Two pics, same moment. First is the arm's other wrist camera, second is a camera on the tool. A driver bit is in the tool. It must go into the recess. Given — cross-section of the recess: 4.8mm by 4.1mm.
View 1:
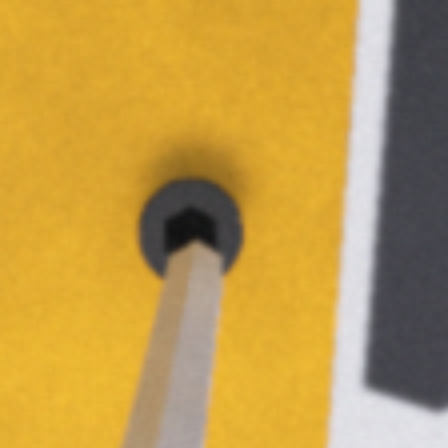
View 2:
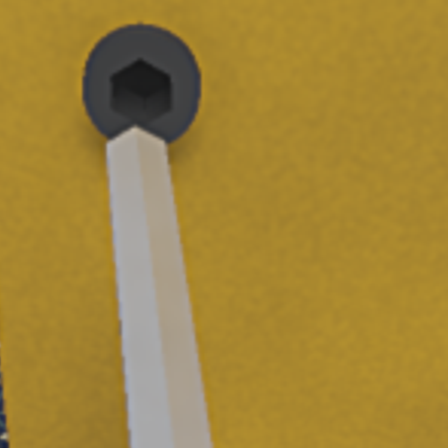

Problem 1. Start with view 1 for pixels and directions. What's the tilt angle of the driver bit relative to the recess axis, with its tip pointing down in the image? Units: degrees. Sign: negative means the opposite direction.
1
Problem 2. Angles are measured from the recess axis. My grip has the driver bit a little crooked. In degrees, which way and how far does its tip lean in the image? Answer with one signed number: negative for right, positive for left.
-5°
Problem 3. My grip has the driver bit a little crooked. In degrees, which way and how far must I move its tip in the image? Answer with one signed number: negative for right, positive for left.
5°
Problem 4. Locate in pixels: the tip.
(196, 270)
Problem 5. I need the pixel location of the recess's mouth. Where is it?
(191, 236)
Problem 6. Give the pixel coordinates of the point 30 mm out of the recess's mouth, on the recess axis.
(213, 366)
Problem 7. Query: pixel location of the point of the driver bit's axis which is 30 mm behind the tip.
(169, 418)
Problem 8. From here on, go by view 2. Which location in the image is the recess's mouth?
(141, 93)
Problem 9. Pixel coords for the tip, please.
(136, 157)
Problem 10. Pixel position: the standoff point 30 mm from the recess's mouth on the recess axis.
(119, 309)
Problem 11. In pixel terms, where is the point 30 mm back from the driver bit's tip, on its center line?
(167, 428)
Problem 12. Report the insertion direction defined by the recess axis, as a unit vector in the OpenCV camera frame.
[0.00, -0.64, 0.77]
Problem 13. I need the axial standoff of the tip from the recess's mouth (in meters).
0.0102 m
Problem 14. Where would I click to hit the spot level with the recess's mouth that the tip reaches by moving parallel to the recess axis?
(142, 95)
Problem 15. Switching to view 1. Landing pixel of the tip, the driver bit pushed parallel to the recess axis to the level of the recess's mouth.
(190, 234)
